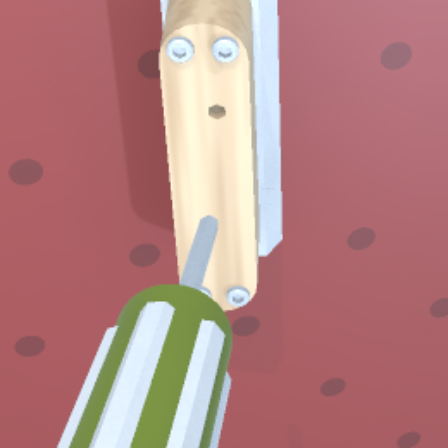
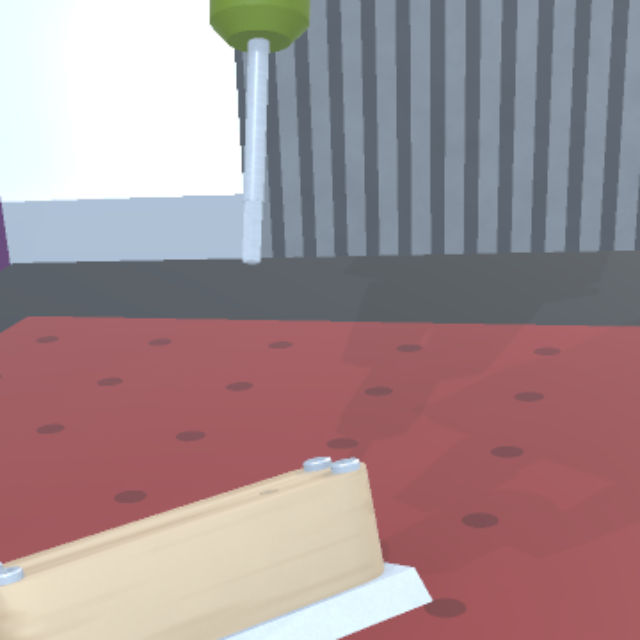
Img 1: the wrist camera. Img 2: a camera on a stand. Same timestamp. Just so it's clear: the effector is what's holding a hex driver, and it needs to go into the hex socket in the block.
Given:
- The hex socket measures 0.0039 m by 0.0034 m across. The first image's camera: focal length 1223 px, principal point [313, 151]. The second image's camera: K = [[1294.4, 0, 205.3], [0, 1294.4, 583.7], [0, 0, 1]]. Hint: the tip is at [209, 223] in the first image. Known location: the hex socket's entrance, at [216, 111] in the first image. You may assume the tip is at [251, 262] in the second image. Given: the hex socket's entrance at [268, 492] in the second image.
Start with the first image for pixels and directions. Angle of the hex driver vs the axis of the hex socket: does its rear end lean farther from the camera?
no
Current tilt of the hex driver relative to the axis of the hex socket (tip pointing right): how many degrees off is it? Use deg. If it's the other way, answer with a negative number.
5
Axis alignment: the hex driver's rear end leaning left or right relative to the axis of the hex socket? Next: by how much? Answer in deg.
left, 5°
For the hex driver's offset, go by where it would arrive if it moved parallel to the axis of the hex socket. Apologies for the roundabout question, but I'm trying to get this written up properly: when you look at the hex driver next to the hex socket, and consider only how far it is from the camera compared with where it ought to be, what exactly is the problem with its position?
It's too close to the camera
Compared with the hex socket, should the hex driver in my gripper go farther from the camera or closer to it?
It should go farther from the camera.
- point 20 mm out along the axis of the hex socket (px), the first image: [211, 175]
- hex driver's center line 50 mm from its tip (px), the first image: [162, 374]
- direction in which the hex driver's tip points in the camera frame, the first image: [0.05, -0.35, 0.93]
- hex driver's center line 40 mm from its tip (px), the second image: [259, 21]
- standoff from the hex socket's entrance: 3.91 cm
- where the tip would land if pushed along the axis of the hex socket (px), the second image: [294, 485]
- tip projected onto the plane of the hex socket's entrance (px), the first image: [221, 92]
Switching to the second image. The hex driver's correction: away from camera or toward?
Toward the camera.
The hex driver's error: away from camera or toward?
Away from the camera.
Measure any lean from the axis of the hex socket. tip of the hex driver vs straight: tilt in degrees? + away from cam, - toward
-12°
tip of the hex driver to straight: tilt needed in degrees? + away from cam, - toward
+12°
